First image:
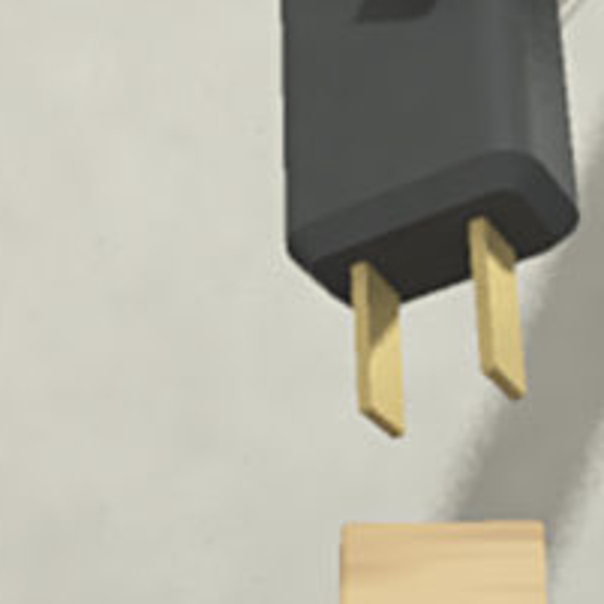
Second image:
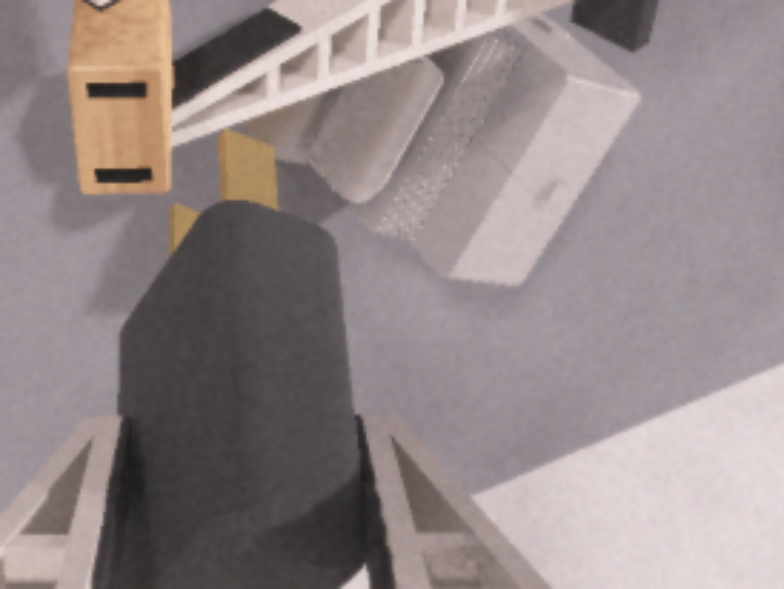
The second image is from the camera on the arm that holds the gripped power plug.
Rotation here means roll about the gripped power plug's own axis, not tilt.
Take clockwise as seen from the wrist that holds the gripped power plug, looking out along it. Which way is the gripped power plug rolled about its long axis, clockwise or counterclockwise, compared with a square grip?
Clockwise

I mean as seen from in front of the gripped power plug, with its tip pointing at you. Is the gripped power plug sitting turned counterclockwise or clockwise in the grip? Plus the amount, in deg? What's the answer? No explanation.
28° counterclockwise

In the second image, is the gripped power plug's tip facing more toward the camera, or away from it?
Away

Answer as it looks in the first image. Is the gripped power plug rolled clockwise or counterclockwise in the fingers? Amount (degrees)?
28° counterclockwise
